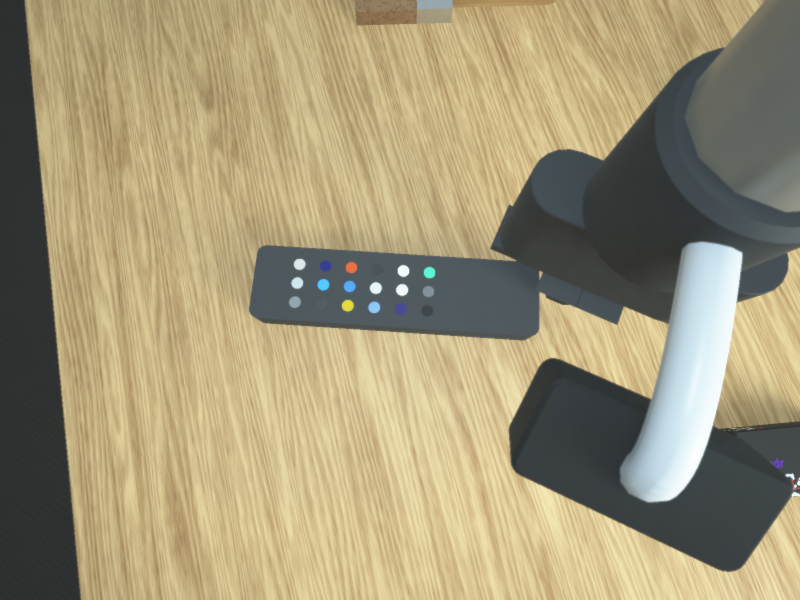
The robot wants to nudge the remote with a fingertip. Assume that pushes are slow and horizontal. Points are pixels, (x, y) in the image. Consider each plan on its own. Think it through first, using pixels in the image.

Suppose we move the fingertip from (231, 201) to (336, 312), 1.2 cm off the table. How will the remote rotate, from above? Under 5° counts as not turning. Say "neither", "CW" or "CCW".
Center of mass: (395, 293)
Looking along the push, its line passes 3.5 cm right of the center of mass.
Pushing on the right turns it counterclockwise.
Answer: CCW

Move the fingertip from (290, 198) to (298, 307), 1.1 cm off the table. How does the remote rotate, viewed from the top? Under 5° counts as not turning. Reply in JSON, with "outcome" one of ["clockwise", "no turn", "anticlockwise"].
Center of mass: (395, 293)
Looking along the push, its line passes 6.1 cm right of the center of mass.
Pushing on the right turns it counterclockwise.
Answer: {"outcome": "anticlockwise"}

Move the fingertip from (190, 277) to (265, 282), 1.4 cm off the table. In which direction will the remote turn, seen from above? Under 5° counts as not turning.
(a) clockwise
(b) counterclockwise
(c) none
Center of mass: (395, 293)
The line of the push goes through the center of mass.
That leaves almost no lever to turn it.
Answer: c

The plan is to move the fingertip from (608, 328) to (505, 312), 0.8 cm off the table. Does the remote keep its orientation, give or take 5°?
Center of mass: (395, 293)
Looking along the push, its line passes 0.1 cm left of the center of mass.
That leaves almost no lever to turn it.
Answer: Yes

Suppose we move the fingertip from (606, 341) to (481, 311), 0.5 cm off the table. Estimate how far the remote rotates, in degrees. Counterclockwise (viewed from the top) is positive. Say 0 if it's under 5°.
Center of mass: (395, 293)
Looking along the push, its line passes 0.3 cm right of the center of mass.
That leaves almost no lever to turn it.
Answer: 0
